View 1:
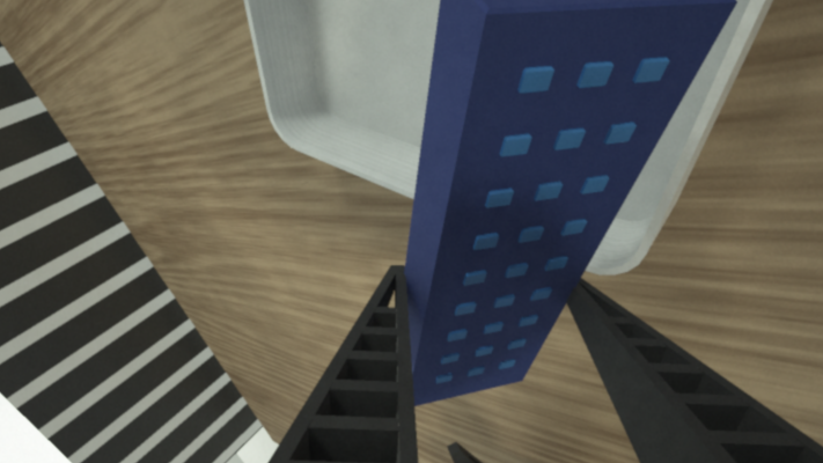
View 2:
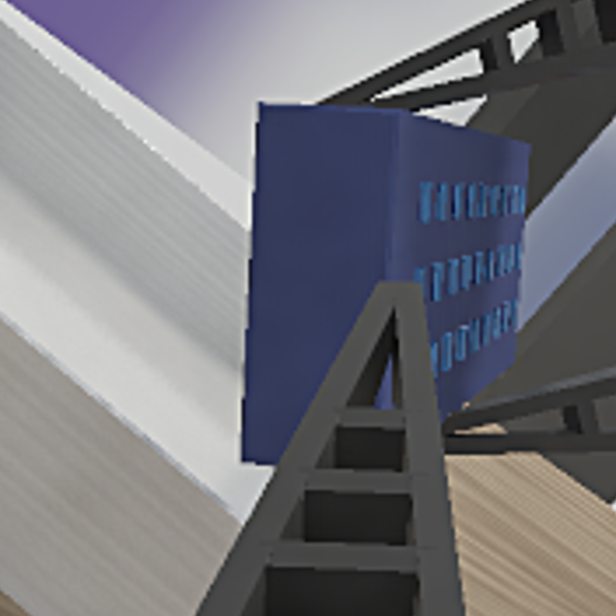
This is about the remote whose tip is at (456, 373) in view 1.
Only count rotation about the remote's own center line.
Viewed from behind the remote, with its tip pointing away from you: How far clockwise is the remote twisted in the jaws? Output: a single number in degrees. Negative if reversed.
-17
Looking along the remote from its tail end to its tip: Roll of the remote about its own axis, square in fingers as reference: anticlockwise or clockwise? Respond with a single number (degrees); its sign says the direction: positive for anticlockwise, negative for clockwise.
+17
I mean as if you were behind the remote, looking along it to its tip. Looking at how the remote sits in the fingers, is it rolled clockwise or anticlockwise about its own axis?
Anticlockwise
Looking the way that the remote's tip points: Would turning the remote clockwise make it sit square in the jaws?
Yes
